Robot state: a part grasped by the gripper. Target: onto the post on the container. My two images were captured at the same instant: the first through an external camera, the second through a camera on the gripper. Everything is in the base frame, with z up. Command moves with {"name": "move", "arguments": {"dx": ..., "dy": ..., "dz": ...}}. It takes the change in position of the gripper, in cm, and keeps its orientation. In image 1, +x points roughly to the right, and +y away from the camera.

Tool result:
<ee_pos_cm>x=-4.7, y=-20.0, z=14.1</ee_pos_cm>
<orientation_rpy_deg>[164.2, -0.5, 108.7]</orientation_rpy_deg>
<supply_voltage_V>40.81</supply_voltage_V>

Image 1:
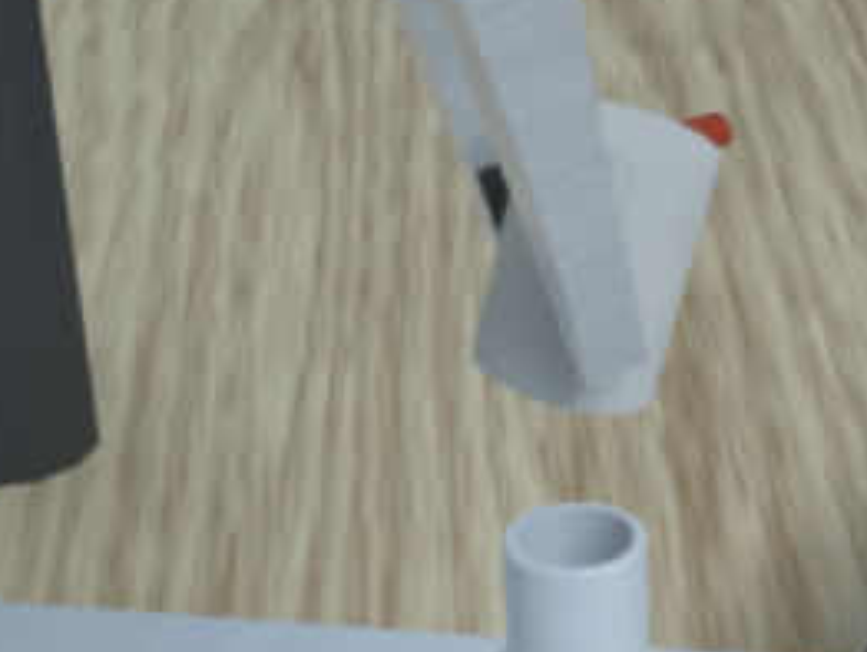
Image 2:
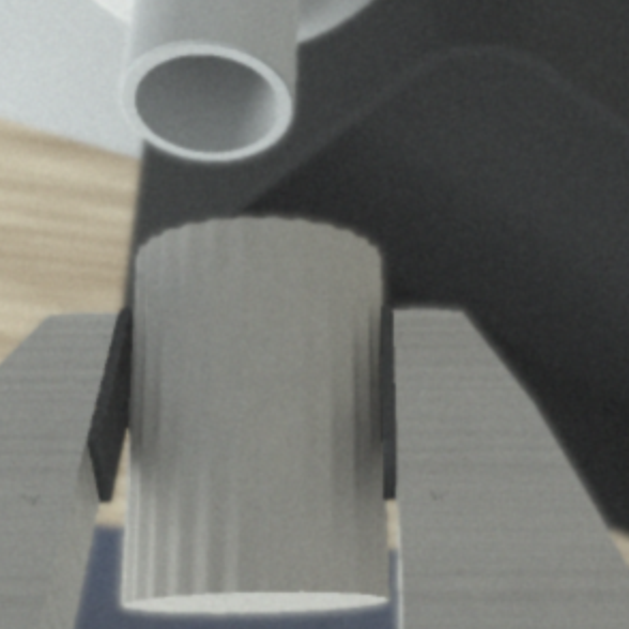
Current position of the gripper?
x=-4.7, y=-20.0, z=14.1
